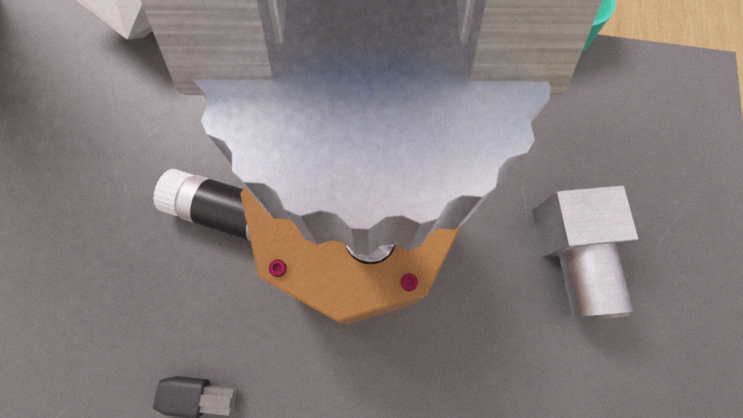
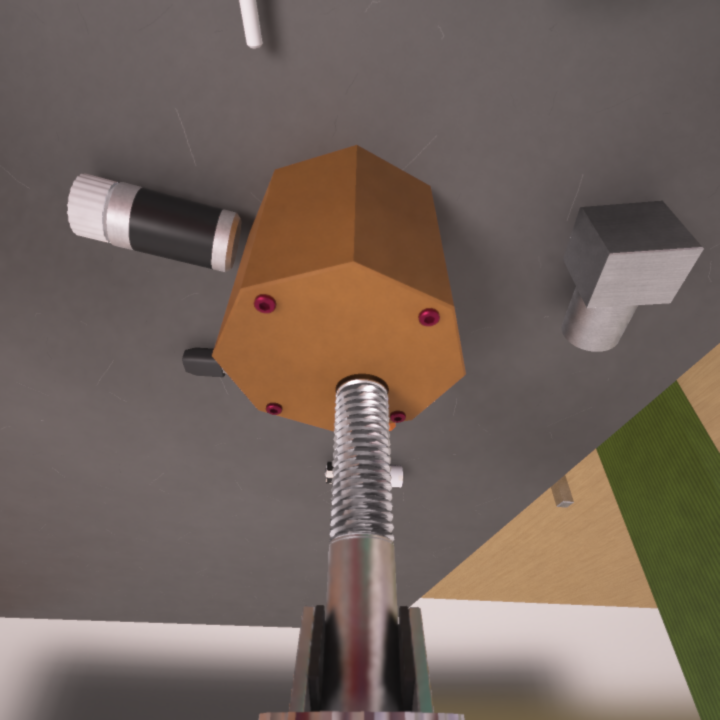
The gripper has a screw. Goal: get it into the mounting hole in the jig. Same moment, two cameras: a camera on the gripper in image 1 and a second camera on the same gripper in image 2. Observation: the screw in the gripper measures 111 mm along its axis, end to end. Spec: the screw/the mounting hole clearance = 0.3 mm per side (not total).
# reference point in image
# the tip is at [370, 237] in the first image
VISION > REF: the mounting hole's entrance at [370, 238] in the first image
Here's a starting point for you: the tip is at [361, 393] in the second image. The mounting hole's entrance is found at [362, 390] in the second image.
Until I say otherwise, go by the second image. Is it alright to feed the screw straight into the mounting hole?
Yes. It's lined up and straight, so slide it straight in.
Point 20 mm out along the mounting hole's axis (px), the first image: [370, 226]
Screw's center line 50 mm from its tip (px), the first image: [370, 197]
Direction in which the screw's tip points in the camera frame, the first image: [-0.01, 0.28, 0.96]
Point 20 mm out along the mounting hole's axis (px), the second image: [361, 435]
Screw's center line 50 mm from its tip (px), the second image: [361, 525]
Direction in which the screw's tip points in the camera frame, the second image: [0.00, -0.76, 0.65]
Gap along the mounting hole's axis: 2 mm
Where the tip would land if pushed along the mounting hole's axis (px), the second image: [362, 390]
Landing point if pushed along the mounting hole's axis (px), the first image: [370, 238]

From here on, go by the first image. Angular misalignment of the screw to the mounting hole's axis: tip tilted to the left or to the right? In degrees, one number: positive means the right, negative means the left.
0

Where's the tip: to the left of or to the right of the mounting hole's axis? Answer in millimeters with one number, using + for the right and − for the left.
0
